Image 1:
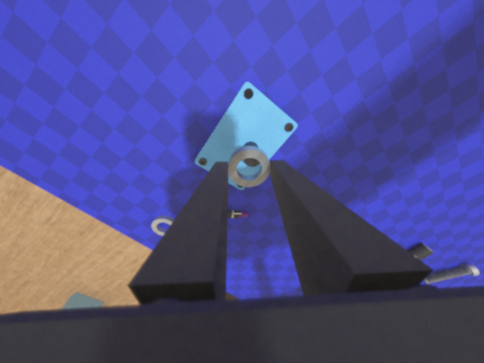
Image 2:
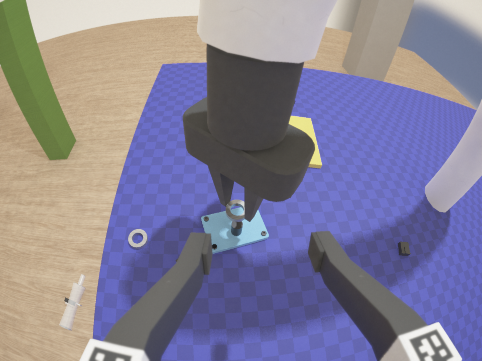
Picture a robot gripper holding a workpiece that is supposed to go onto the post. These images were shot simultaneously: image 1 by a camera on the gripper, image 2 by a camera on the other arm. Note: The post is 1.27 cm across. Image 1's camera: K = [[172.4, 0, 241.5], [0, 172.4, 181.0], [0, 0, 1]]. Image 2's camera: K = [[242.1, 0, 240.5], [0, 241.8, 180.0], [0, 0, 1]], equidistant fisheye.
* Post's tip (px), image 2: [237, 224]
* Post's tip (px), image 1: [252, 158]
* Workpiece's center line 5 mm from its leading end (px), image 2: [237, 209]
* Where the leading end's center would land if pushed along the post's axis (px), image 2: [236, 219]
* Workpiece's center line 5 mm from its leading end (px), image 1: [249, 169]
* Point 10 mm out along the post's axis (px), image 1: [254, 164]
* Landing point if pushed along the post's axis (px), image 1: [246, 153]
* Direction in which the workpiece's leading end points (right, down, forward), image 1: [-0.05, -0.55, 0.83]
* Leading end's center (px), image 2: [236, 211]
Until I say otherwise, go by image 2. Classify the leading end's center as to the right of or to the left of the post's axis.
Left
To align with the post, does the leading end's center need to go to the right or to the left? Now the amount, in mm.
Right, 2 mm
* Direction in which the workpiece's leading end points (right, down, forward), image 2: [-0.06, 0.59, 0.81]
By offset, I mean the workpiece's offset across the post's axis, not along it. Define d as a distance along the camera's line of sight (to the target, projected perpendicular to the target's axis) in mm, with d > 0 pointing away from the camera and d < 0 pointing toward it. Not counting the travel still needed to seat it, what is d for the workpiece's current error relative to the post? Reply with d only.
5
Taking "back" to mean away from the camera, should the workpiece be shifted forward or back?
forward
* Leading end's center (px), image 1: [248, 165]
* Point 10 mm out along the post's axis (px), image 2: [237, 219]
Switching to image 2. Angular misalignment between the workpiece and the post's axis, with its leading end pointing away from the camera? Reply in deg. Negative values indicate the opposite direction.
2
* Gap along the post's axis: 17 mm
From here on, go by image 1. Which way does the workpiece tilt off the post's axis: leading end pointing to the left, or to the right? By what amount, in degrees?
0°
